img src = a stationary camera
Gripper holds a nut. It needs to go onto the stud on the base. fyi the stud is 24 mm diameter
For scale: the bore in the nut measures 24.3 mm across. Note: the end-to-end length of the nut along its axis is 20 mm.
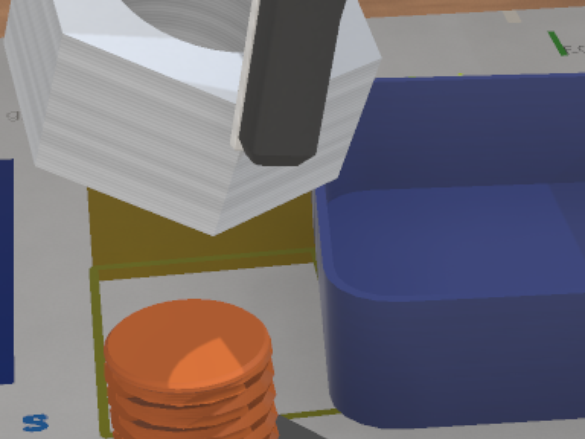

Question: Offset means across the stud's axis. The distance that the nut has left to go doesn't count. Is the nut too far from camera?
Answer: No
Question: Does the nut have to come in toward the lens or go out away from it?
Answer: out
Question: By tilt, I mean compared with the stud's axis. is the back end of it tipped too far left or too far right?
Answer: right
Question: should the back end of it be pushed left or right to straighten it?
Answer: left
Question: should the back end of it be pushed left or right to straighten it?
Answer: left
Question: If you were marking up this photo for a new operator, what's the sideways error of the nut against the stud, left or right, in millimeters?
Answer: Right, 1.2 mm
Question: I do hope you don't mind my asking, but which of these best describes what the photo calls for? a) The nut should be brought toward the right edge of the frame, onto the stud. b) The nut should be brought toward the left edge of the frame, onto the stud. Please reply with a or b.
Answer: b
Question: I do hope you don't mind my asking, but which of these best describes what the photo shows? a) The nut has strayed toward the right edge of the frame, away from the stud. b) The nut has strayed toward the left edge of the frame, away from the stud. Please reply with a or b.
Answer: a
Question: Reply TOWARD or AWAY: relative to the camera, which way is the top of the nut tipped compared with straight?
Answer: TOWARD
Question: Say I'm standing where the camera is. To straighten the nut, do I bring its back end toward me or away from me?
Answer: Away
